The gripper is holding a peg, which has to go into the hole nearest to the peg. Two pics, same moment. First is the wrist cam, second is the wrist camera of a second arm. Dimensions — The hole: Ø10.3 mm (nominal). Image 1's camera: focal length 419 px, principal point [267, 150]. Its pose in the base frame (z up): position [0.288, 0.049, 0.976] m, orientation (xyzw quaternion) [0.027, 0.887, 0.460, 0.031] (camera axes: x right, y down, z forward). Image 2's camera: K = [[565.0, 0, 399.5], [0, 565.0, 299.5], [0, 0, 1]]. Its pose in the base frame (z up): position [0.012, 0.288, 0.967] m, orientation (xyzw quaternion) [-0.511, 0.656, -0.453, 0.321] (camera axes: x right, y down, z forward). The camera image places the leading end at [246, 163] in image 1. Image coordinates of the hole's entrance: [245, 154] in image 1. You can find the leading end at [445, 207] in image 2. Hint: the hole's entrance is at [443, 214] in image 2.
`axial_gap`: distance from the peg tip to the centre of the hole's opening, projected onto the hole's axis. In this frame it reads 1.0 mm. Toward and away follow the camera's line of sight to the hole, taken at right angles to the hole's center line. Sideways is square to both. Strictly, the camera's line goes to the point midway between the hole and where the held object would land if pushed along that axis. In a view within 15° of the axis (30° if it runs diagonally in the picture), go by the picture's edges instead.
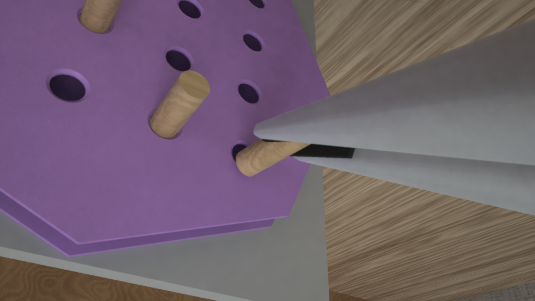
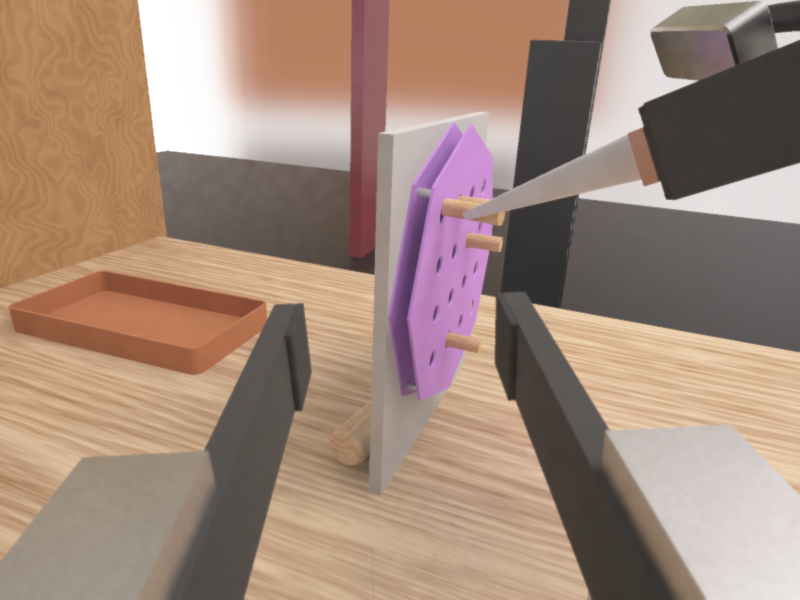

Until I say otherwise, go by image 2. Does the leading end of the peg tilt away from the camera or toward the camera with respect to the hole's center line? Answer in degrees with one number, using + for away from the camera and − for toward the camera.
+9
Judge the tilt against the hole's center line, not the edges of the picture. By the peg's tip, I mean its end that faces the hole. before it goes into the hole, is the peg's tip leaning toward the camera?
no
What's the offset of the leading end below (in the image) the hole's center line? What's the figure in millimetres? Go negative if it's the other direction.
-4.3
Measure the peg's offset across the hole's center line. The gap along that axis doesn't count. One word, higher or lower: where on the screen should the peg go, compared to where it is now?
lower
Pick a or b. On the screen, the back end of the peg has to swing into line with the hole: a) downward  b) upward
b
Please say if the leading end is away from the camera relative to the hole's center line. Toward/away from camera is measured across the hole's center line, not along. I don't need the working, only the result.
No
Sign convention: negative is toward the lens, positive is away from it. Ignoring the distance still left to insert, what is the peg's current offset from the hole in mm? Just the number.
-1.3
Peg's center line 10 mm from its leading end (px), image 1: [265, 152]
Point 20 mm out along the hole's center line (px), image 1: [276, 126]
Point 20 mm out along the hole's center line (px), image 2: [477, 219]
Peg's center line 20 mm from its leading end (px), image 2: [477, 212]
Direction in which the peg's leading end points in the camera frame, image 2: [-0.85, -0.23, 0.47]
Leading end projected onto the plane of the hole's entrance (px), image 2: [443, 206]
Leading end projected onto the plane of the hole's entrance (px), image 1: [245, 164]
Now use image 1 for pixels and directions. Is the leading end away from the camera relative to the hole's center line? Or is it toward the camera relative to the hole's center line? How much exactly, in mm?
3.5 mm toward
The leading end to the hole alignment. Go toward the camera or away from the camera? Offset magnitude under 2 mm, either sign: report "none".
Away
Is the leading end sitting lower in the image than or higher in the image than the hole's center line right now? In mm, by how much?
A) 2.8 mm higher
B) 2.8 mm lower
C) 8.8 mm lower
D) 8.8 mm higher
B
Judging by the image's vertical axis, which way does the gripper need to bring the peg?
Up
